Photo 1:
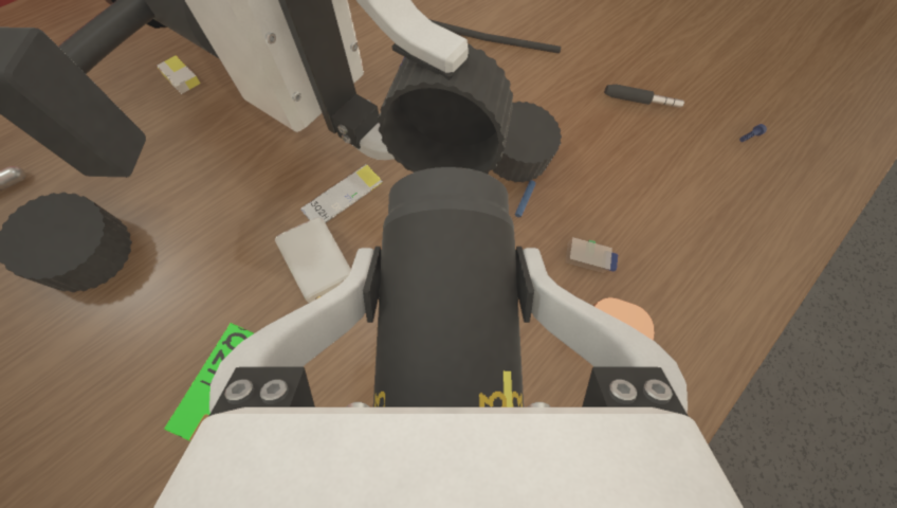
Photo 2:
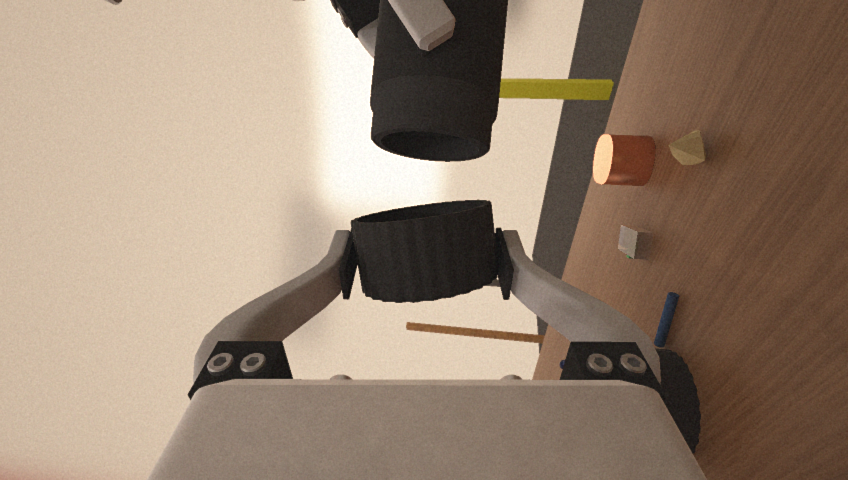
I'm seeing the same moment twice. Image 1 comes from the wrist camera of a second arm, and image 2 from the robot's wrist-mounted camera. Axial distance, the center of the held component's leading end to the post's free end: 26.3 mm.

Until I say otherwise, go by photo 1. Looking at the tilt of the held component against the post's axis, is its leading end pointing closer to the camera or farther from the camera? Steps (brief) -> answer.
Leading end at [440, 139]
20 mm back along its center line: [449, 109]
If it were straight, that would be at [440, 100]
The difference has a component of 6.7 px farther from the camera
At about 1.48 px/mm, that's 6.7 / 1.48 = 4.5 mm
Its tail end leans asin(4.5 / 20) = 13° that way, so its leading end points closer to the camera
So: closer

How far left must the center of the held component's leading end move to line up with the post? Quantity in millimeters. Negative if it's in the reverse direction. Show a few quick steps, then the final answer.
Leading end at [440, 139], post at [448, 196]
Gap along the axis ≈ 26.3 mm
Pushed straight on, it lands at [439, 195]
Its miss has a component of 8.7 px left
Scale that way ≈ 2.46 px/mm
Offset = 8.7 / 2.46 = 3.5 mm
So: -3.5

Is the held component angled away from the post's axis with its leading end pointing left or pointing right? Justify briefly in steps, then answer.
Leading end at [440, 139]
20 mm back along its center line: [449, 109]
If it were straight, that would be at [440, 100]
The difference has a component of 9.5 px right
At about 2.24 px/mm, that's 9.5 / 2.24 = 4.2 mm
Its tail end leans asin(4.2 / 20) = 12° that way, so its leading end points left
So: left

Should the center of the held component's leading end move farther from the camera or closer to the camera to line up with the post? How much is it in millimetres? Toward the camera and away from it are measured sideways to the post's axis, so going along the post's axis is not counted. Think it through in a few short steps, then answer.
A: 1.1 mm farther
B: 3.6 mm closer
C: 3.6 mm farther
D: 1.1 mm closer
Photo 1: leading end at [440, 139], post at [448, 196]
Photo 2: leading end at [420, 210], post at [429, 147]
Let g be the gap along the axis, d the offset away from photo 1's camera, and s the offset to the right in photo 1
s ≈ -3.6 mm
In photo 1 it looks 24.0 mm out along the axis: 0.89 g - 0.45 d - 0.01 s = 24.0
In photo 2 it looks -1.2 mm across the axis (right is positive): 1.0 d + 0.03 s = -1.2
Solving: g = 26.4 mm, d = -1.1 mm
So: A
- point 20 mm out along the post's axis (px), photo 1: [448, 153]
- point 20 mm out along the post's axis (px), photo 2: [425, 196]
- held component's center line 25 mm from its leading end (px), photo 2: [429, 271]
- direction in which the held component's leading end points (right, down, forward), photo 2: [-0.14, -0.98, -0.17]
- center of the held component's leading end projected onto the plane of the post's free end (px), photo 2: [427, 144]

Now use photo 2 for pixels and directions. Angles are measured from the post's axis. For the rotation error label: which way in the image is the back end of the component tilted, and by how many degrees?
Right, 13°

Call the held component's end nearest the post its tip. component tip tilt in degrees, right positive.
-13
